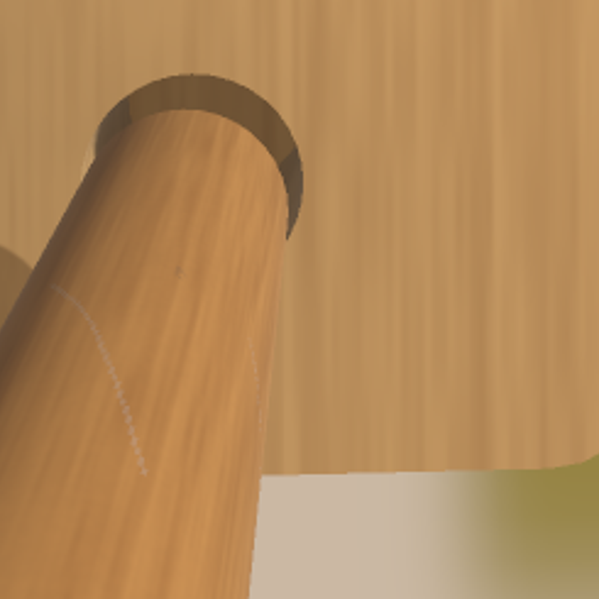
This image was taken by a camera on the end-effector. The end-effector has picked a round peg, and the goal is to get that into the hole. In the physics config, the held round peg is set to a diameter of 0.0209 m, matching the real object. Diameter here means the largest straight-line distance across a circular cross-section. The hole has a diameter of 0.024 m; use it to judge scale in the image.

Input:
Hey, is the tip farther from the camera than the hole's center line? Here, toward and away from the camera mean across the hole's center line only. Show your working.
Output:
Tip at x=183, y=213, hole at x=192, y=184
Gap along the axis ≈ 11.4 mm
Pushed straight in, it lands at x=196, y=173
Its miss has a component of 11.8 px closer to the camera
Scale that way ≈ 9.23 px/mm
Offset = 11.8 / 9.23 = 1.3 mm
Final answer: No
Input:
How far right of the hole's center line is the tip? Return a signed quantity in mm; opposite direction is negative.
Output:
0.0
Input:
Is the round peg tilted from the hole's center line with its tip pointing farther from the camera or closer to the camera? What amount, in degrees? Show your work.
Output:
Tip at x=183, y=213
50 mm back along its center line: x=86, y=524
If it were straight, that would be at x=85, y=524
The difference has a component of 0.2 px closer to the camera
At about 16.22 px/mm, that's 0.2 / 16.22 = 0.0 mm
Its back end leans asin(0.0 / 50) = 0° that way
Final answer: 0°
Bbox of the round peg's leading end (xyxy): [78, 110, 287, 316]
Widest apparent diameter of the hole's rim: 223 px
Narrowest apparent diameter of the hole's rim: 218 px
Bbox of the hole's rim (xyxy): [81, 74, 302, 293]
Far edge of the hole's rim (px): x=159, y=289
